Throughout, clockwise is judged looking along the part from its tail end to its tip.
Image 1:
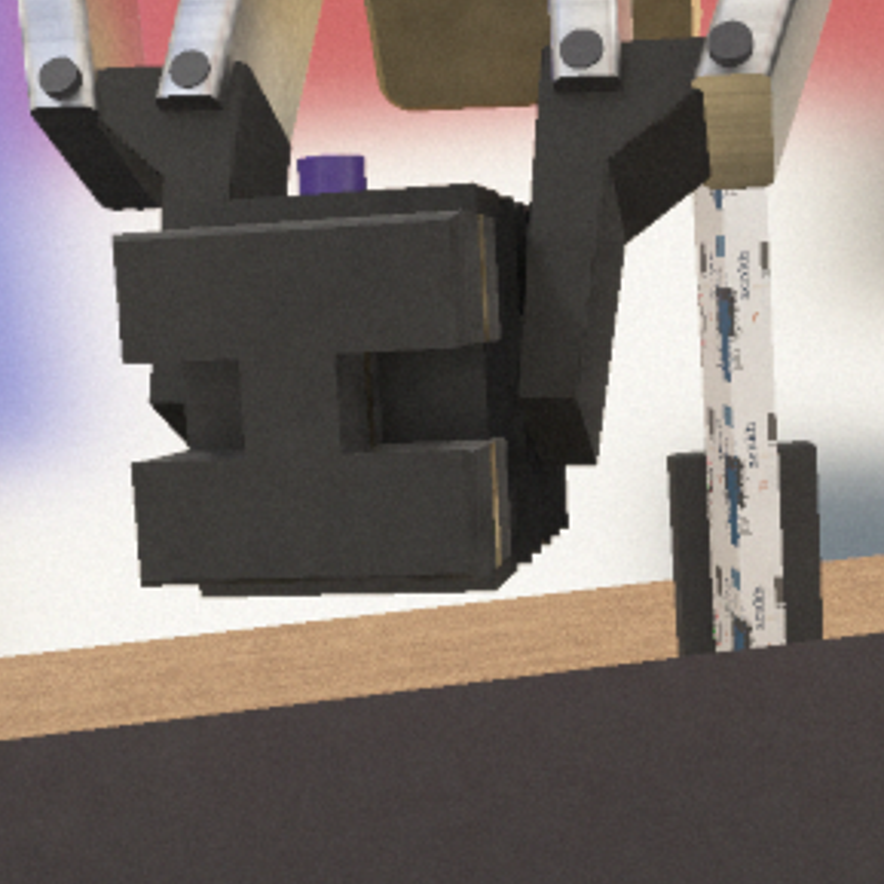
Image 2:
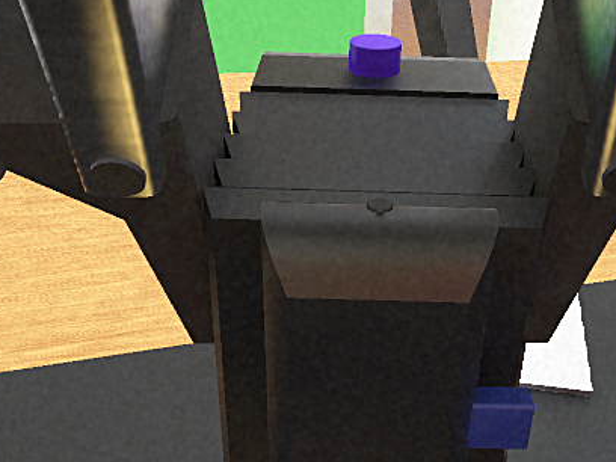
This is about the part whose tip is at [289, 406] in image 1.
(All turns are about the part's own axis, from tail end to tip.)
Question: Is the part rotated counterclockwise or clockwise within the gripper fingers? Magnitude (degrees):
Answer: 2° clockwise
